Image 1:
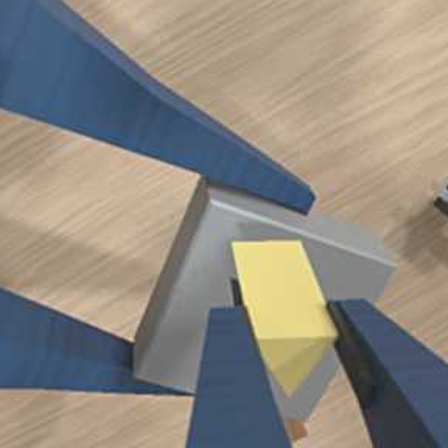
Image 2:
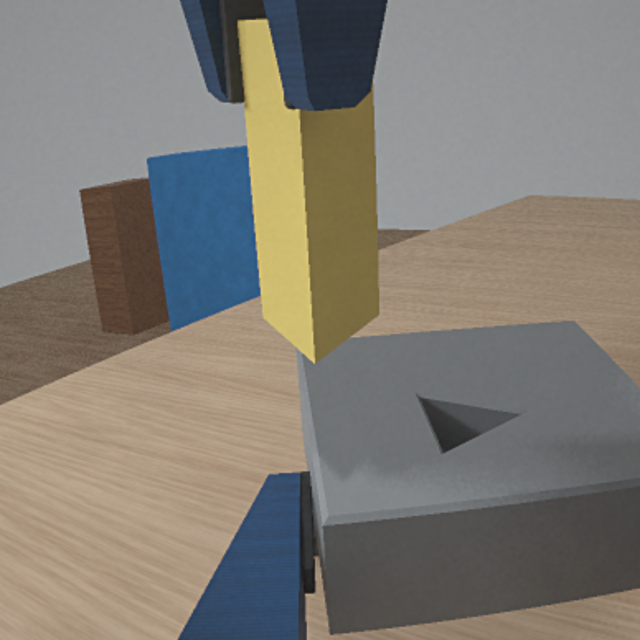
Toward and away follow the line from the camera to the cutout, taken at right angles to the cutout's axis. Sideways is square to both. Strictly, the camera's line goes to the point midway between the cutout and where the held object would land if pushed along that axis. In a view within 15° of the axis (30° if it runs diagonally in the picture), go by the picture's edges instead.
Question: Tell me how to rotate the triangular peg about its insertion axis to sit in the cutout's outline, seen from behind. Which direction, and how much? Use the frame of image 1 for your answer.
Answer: Clockwise, 22 degrees

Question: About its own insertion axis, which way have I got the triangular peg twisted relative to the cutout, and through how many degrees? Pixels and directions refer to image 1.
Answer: Counterclockwise, through 22 degrees.

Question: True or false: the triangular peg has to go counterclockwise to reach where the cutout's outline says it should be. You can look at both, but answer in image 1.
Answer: False.

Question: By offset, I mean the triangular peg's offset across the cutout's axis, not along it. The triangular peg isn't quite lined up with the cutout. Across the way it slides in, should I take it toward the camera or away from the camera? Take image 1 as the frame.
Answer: away

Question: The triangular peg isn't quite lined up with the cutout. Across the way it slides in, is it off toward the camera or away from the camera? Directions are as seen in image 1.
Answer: toward

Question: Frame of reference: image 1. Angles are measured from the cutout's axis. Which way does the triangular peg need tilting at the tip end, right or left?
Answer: Left

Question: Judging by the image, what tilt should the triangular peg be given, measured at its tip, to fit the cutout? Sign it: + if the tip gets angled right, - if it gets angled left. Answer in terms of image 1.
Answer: -2°

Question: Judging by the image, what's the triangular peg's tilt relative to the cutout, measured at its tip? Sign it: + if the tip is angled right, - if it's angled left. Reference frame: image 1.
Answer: 2°
